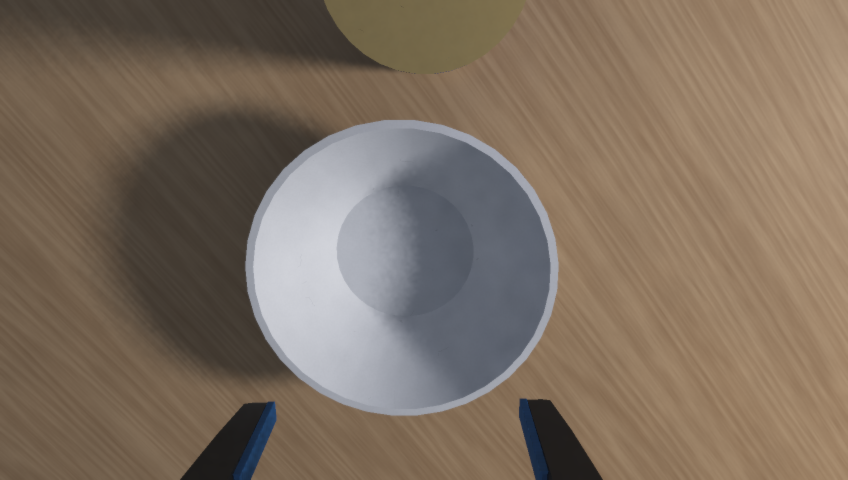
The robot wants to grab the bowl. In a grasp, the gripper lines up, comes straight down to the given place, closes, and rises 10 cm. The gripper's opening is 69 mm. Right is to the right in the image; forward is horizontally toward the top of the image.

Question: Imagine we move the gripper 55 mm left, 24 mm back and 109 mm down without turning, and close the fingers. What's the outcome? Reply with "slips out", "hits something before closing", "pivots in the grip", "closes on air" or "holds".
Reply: pivots in the grip
